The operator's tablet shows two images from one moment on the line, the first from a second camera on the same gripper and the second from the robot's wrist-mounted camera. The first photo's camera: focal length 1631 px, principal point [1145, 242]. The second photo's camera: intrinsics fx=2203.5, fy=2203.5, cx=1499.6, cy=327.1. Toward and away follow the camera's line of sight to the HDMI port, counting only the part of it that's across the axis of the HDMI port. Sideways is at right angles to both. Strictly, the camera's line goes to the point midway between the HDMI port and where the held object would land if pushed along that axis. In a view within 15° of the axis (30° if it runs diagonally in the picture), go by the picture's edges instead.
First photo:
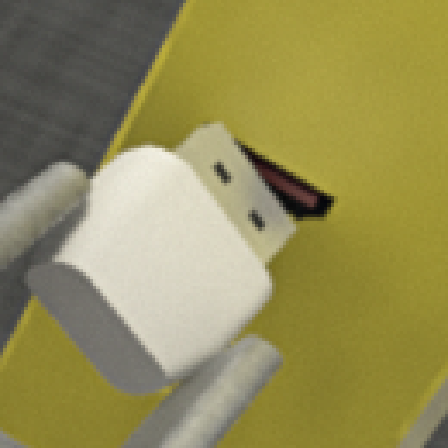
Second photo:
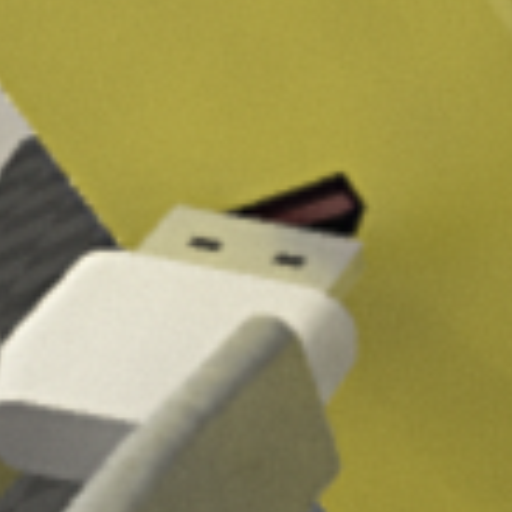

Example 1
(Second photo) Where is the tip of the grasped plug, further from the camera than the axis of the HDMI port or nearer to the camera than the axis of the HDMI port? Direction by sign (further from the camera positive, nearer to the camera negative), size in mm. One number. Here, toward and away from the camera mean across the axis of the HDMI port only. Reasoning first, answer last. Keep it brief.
The second photo: tip at [273, 245], HDMI port at [284, 225]
The first photo: tip at [243, 179], HDMI port at [262, 177]
Let g be the gap along the axis, d the offset away from the second photo's camera, and s the offset downward in the second photo
s ≈ 0.5 mm
In the second photo it looks 1.7 mm out along the axis: 0.65 g + 0.76 d = 1.7
In the first photo it looks -1.2 mm across the axis (down is positive): -0.86 d + 0.52 s = -1.2
Solving: g = 0.6 mm, d = 1.7 mm
Answer: +1.7
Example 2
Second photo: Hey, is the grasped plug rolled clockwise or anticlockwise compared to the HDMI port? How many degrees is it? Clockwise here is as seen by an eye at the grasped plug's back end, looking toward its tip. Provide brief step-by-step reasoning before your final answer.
Across its tip, its midline runs from [180, 226] to [365, 263]
Matched to the HDMI port, that would run from [200, 270] to [347, 219]
So it's rolled about 35° clockwise
Answer: clockwise, 35°
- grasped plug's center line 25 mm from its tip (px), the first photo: [105, 322]
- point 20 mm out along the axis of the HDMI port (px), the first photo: [162, 277]
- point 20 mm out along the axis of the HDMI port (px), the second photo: [146, 358]
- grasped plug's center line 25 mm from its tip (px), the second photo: [116, 441]
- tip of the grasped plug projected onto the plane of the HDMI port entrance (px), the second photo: [276, 241]
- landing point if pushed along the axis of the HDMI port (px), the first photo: [245, 176]
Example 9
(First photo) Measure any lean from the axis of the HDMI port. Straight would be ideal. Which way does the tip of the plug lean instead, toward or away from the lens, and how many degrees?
Toward the lens, 5°
